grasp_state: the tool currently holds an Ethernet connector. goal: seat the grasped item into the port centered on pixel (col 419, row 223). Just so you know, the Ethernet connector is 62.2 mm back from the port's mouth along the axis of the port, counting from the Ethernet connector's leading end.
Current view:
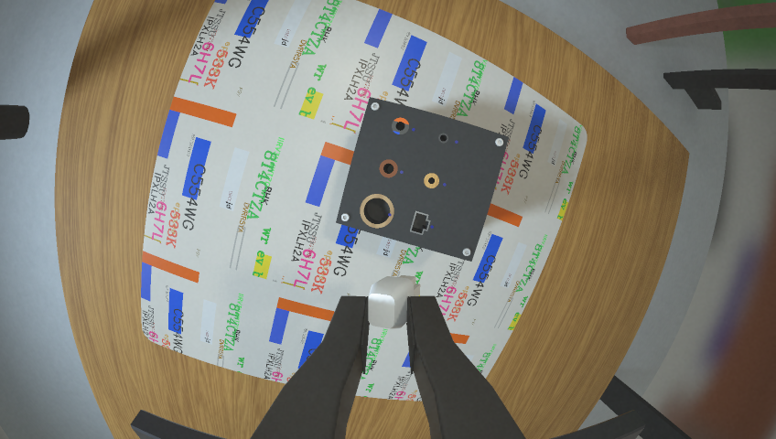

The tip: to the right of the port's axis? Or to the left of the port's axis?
Left
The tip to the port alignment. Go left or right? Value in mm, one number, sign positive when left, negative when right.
-5
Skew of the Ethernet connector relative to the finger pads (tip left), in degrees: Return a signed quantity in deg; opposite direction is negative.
-21
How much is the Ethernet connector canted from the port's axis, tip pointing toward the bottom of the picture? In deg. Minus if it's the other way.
5
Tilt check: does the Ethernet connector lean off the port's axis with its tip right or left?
Right
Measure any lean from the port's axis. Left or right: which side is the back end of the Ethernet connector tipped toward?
Left
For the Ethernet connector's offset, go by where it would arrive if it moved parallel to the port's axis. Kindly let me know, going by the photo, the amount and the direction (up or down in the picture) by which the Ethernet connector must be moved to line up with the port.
Up, 20 mm
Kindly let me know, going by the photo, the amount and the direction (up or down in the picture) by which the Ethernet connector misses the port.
Down, 20 mm
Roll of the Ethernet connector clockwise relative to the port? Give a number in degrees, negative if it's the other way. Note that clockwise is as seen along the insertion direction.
-15
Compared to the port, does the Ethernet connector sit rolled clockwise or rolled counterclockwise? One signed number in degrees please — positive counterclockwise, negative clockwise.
15
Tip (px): (408, 288)
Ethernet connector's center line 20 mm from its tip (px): (393, 301)
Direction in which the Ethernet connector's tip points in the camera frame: [0.36, -0.04, 0.93]
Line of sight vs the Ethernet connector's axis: 23 deg
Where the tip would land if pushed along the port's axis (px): (410, 252)
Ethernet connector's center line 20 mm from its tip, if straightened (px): (407, 306)
